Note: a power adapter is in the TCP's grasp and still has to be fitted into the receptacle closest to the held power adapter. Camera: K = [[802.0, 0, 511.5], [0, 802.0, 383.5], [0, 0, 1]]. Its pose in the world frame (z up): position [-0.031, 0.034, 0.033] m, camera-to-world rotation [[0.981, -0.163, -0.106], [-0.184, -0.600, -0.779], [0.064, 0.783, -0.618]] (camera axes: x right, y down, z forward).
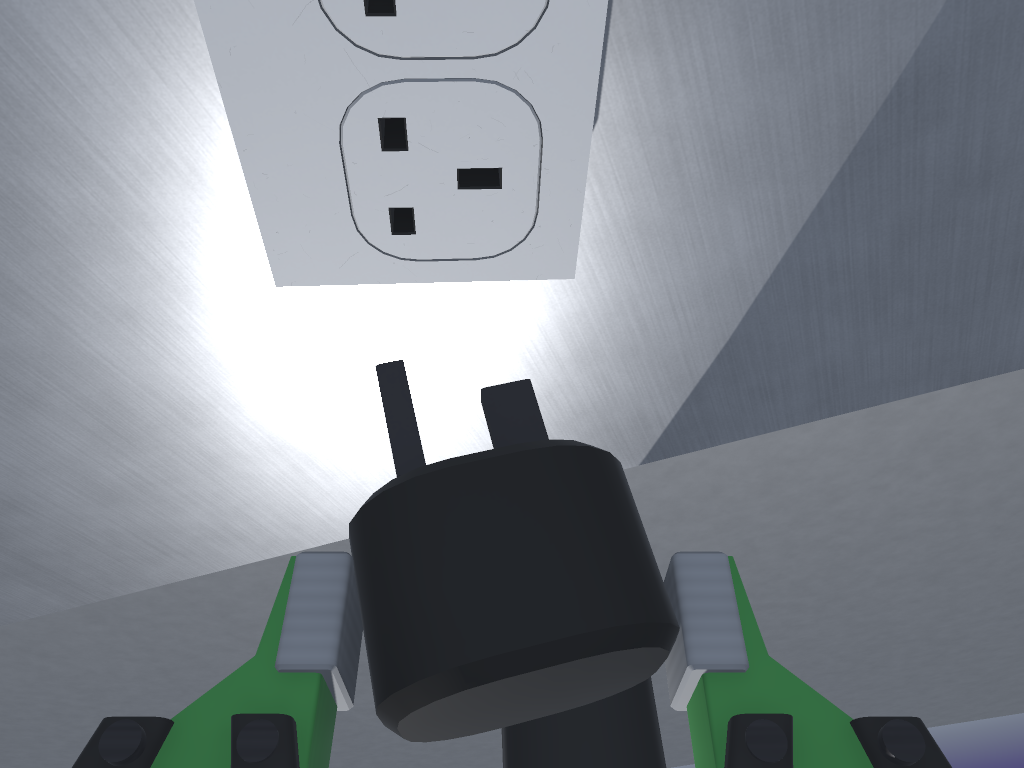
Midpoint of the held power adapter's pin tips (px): [458, 397]
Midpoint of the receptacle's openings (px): [443, 179]
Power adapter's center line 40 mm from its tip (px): [522, 650]
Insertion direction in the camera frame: [-0.06, -0.78, 0.62]
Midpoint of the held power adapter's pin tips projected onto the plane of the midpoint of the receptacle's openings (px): [451, 159]
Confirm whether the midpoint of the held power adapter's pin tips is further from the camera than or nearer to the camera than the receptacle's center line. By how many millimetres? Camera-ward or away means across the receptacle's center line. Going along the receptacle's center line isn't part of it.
Nearer, 4.9 mm
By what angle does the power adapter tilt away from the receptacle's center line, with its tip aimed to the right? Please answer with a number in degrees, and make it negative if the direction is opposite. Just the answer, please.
-11
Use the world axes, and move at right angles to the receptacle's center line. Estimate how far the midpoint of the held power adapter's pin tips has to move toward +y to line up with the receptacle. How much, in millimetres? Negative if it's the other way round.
-4.4
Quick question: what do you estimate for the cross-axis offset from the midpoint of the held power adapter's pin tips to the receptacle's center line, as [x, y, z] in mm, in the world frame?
[-2.8, -4.4, 0.0]
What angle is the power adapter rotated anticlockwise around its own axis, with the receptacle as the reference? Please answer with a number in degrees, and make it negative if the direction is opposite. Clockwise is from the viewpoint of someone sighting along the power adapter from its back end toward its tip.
1
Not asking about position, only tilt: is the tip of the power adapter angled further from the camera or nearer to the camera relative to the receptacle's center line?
Nearer
